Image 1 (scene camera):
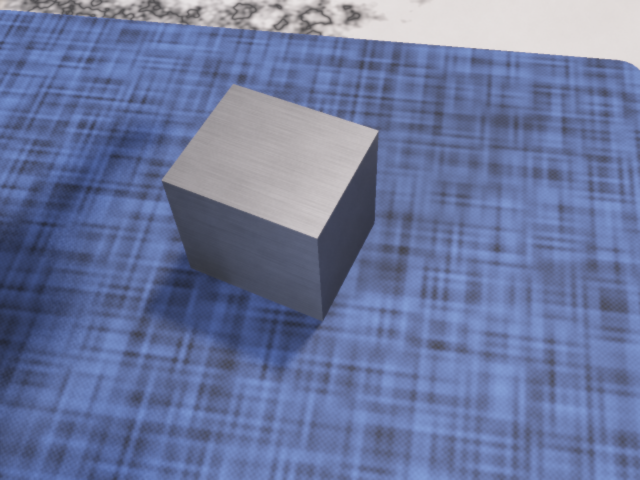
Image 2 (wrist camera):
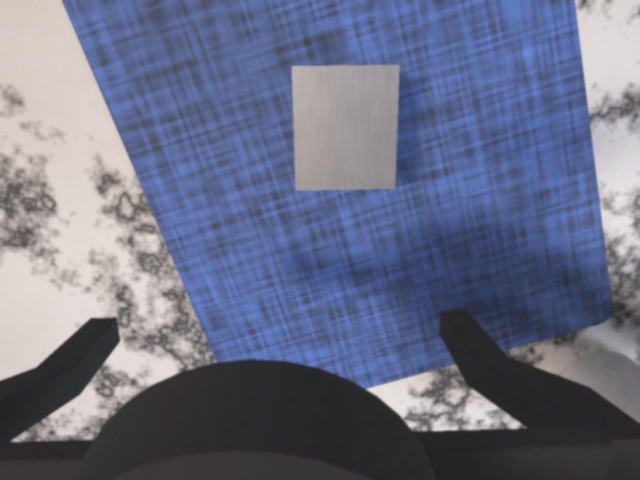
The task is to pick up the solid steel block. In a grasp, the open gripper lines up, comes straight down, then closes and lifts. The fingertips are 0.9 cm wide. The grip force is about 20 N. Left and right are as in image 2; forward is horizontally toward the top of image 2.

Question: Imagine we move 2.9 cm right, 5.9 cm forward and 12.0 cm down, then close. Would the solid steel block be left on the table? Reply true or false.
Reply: false

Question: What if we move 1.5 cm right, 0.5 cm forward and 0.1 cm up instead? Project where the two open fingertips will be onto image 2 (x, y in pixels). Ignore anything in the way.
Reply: (162, 316) and (487, 309)

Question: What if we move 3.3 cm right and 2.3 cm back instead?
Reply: (221, 387) and (525, 380)
